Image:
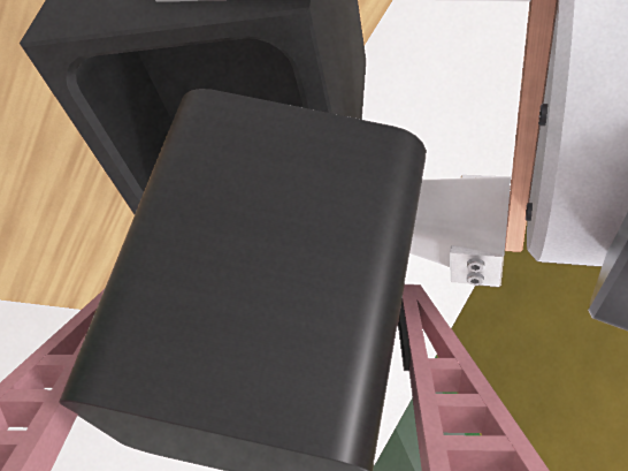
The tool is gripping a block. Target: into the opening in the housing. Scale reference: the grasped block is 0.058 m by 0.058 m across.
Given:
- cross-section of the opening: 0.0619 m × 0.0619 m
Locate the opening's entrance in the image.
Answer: (207, 142)
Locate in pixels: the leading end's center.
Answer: (301, 182)
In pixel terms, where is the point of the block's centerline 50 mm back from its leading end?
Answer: (252, 362)
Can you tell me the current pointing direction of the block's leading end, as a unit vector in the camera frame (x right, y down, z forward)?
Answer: [0.21, -0.88, 0.42]
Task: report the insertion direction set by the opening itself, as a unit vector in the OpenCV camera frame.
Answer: [0.09, -0.82, 0.56]
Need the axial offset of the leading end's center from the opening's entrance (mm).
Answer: 22 mm
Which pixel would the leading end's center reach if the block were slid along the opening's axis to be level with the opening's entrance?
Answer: (309, 124)
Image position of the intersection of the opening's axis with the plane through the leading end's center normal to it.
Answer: (191, 197)
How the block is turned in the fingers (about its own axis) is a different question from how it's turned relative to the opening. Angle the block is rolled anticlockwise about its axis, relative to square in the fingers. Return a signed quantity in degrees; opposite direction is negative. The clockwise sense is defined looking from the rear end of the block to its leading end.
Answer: -4.0
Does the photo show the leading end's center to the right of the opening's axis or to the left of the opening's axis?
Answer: Right
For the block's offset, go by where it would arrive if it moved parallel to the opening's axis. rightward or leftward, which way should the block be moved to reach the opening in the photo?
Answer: leftward
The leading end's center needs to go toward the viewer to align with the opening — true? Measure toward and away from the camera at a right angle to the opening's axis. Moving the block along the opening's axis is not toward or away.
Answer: No
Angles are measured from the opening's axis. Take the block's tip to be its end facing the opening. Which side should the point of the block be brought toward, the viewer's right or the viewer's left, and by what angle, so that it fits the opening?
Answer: The viewer's left, 4.8°
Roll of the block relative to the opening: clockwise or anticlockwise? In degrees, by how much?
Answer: Clockwise, 14.4°
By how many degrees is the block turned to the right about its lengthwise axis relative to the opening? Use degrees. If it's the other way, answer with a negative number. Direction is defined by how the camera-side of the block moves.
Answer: 14.4
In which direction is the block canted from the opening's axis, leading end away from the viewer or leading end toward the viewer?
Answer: Toward
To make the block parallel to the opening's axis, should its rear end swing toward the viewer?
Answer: Yes
